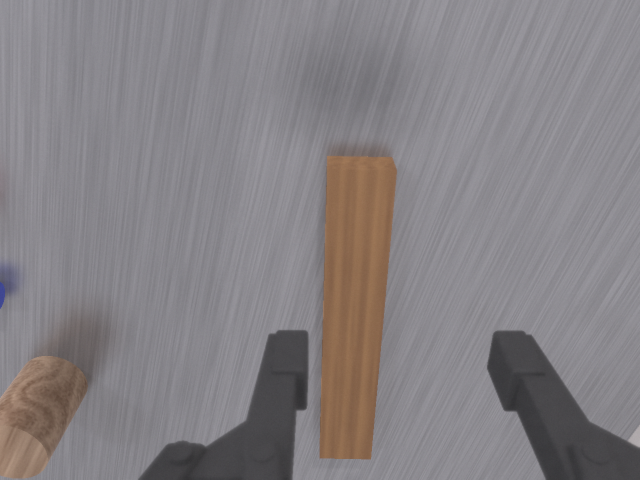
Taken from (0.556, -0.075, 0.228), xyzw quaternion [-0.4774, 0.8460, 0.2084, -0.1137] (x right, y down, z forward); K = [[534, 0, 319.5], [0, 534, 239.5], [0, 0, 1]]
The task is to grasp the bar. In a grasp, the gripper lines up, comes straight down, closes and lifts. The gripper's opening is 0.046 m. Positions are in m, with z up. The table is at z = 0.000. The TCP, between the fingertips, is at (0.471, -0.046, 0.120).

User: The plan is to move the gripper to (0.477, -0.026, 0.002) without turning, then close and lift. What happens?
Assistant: A finger hits the bar on the way in.

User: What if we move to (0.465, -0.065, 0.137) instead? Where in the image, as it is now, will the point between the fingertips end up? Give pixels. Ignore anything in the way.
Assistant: (498, 382)

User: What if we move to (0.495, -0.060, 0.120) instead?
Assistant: (406, 254)

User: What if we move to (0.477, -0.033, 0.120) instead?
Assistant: (344, 353)

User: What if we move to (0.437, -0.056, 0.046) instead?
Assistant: (437, 278)
